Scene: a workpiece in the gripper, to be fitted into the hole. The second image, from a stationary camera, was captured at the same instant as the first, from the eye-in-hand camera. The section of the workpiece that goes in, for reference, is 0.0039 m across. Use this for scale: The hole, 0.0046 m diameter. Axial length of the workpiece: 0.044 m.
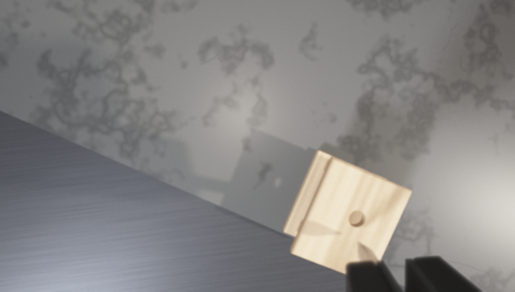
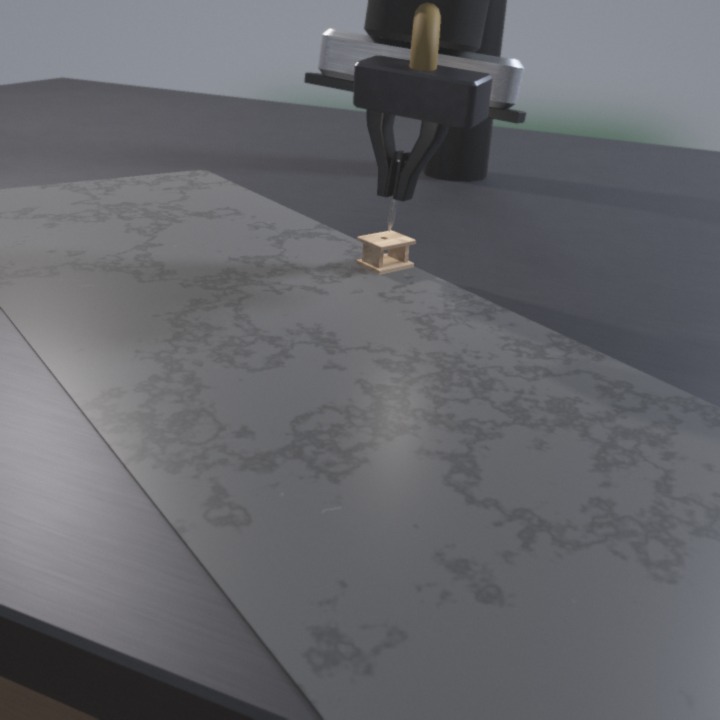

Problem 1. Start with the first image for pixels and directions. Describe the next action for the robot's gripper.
Swing the workpiece's rear end 3.6° right and 6.5° up in the image, pivoting on its leading end. Shift the workpiece 0.07 cm right and 0.50 cm up in the image. Then guide it straight in.
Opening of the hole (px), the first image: (357, 218)
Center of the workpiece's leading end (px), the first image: (358, 242)
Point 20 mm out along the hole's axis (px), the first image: (393, 252)
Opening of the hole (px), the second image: (384, 238)
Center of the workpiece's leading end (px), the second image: (389, 231)
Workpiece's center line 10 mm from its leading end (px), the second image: (391, 215)
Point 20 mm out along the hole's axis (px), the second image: (386, 206)
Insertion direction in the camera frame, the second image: [-0.05, 0.90, 0.43]
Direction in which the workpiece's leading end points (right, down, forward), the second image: [-0.16, 0.92, 0.36]
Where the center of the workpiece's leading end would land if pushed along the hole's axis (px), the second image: (388, 236)
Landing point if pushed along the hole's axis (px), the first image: (354, 237)
